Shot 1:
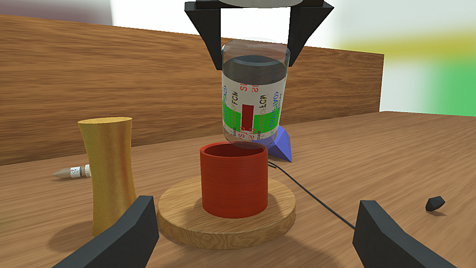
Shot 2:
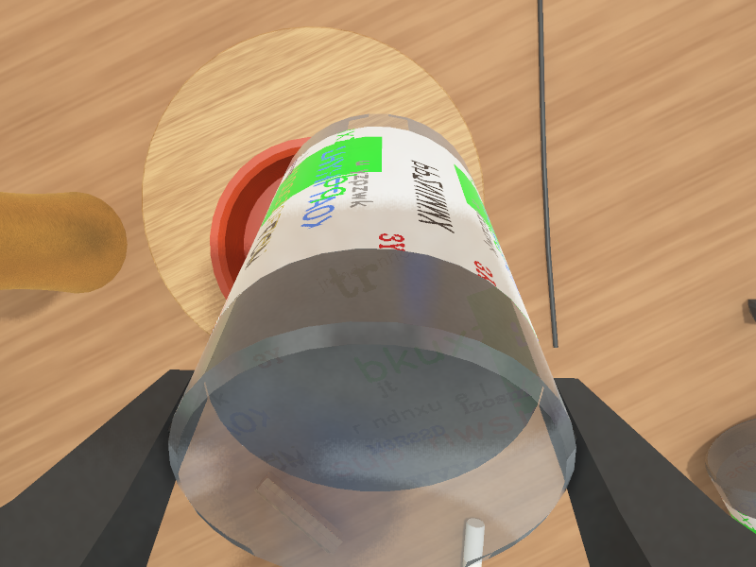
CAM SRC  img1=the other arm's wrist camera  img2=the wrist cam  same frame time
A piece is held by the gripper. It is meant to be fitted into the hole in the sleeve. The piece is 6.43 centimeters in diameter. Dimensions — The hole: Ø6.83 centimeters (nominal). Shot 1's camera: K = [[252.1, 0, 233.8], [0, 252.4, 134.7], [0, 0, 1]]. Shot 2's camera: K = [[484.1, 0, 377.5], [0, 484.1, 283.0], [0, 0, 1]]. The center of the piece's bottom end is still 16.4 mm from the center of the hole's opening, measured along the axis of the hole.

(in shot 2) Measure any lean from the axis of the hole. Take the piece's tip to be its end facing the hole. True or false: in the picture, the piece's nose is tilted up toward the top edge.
True
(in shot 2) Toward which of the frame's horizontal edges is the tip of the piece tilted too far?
Toward the top edge
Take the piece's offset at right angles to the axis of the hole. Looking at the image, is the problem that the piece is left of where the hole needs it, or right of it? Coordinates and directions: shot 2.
It's right of it.
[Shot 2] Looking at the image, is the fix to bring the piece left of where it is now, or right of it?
The fix is to bring it left.
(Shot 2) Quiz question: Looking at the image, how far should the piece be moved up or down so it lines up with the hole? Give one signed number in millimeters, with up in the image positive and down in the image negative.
-11.3 mm
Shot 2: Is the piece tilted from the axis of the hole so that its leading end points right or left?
right
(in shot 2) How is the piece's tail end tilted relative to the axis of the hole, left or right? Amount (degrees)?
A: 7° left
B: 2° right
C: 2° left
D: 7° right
C
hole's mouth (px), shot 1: (233, 148)
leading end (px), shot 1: (249, 131)
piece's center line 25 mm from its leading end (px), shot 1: (251, 114)
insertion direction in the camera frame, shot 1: [0.02, 0.98, 0.19]
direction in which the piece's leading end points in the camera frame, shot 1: [-0.01, 0.76, 0.65]
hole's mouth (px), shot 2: (317, 245)
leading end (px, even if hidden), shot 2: (377, 211)
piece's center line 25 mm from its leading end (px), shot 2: (376, 249)
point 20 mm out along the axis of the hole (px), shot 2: (312, 245)
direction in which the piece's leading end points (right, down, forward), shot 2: [0.01, -0.56, 0.83]
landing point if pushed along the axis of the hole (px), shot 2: (376, 214)
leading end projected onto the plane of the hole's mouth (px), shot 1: (250, 145)
